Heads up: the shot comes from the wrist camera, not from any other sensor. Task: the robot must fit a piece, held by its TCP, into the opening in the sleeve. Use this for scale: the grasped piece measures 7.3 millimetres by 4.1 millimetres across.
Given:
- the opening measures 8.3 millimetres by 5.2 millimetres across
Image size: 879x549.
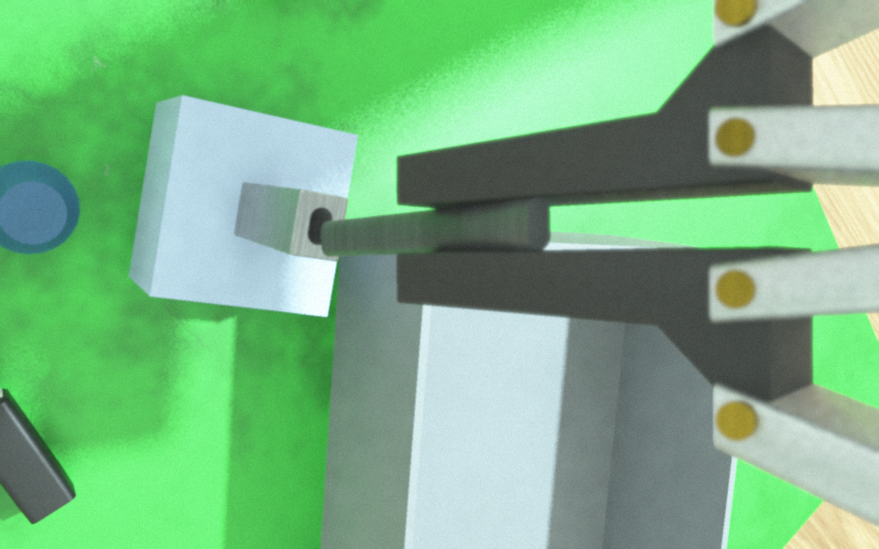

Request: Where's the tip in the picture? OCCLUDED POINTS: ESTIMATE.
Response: (330,238)
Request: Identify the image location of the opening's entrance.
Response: (320,226)
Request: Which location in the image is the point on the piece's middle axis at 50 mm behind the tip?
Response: (472,228)
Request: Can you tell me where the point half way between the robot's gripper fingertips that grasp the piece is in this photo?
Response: (434,231)
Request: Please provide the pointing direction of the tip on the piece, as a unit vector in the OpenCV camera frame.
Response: [-0.54, 0.00, 0.84]
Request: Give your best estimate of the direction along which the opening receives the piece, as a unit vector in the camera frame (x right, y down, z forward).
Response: [-0.46, -0.13, 0.88]
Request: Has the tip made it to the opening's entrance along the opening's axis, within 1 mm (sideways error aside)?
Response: No
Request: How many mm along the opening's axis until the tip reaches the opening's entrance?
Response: 12.7 mm
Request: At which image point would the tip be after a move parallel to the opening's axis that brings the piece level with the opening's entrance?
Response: (309,233)
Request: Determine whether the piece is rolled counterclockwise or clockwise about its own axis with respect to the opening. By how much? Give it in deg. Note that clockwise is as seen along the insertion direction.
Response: Counterclockwise, 7.6 degrees
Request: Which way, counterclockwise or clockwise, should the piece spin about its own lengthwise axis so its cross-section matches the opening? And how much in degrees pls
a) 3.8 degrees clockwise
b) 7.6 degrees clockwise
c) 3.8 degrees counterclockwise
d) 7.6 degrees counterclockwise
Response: b
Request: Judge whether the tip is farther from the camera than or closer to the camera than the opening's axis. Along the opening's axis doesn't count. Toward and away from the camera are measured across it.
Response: Closer
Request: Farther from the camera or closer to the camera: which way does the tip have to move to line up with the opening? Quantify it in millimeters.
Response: Farther, 1.9 mm
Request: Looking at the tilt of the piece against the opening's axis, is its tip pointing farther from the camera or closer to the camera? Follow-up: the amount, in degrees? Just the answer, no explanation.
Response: Closer, 3.7 degrees
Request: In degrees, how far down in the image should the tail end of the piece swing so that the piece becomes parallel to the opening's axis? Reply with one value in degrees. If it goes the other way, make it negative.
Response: 8.1
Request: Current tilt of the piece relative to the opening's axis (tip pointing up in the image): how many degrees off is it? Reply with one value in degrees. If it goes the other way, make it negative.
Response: -8.1
